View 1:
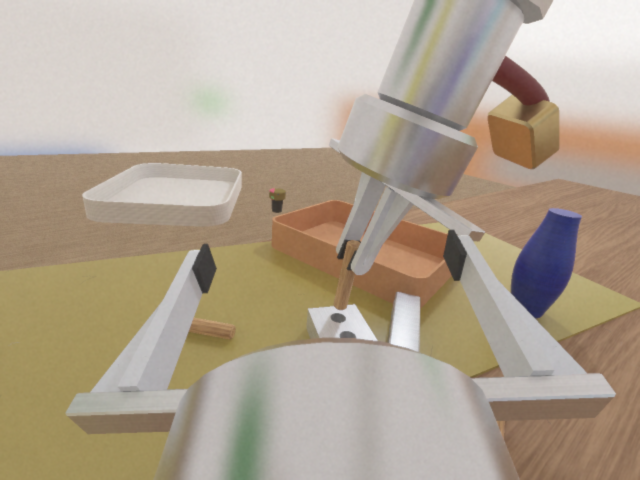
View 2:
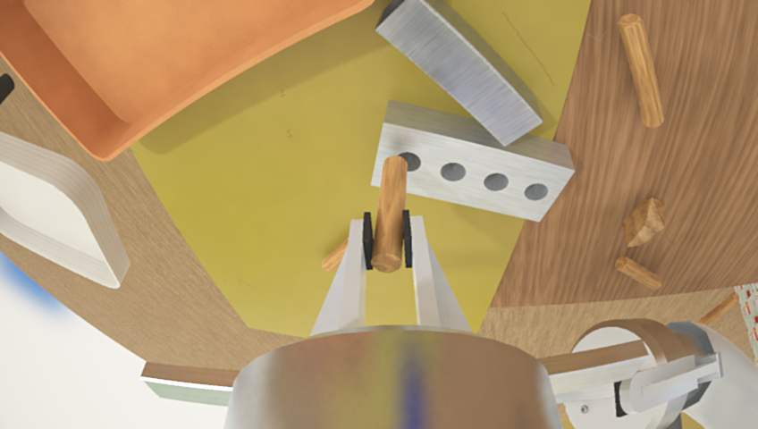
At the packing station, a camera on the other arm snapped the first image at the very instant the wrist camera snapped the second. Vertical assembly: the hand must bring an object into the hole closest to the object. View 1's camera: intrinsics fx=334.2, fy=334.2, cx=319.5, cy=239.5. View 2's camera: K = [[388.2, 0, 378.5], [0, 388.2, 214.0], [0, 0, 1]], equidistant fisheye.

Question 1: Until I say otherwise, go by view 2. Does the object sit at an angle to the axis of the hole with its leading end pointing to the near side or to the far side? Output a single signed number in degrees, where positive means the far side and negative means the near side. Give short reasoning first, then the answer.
If it were straight, the object would be seen about 43° from end-on
It's seen about 39° from end-on
Its tail end leans 43 - 39 = 4° to the near side, so its leading end points to the far side
Final answer: 4
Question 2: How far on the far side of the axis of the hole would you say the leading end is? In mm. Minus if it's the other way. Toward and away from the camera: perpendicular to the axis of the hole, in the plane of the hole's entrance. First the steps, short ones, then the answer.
View 2: leading end at (395, 163), hole at (408, 162)
View 1: leading end at (339, 307), hole at (338, 317)
Let g be the gap along the axis, d the offset away from view 2's camera, and s the offset to the right in view 2
s ≈ -5.2 mm
In view 2 it looks 1.2 mm out along the axis: 0.67 g + 0.74 d + 0.02 s = 1.2
In view 1 it looks 7.6 mm out along the axis: 0.81 g - 0.28 d - 0.52 s = 7.6
Solving: g = 5.1 mm, d = -2.8 mm
Final answer: -2.8
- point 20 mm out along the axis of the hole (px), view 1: (341, 294)
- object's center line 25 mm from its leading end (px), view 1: (346, 278)
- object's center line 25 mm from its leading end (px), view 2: (391, 205)
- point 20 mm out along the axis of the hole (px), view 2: (403, 195)
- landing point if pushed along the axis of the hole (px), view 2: (396, 155)
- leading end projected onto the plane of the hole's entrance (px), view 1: (339, 312)
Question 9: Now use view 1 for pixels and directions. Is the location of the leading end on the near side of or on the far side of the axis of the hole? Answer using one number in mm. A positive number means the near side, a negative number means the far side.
-6.0
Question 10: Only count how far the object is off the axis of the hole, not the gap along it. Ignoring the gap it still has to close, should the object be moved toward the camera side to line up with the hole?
Yes
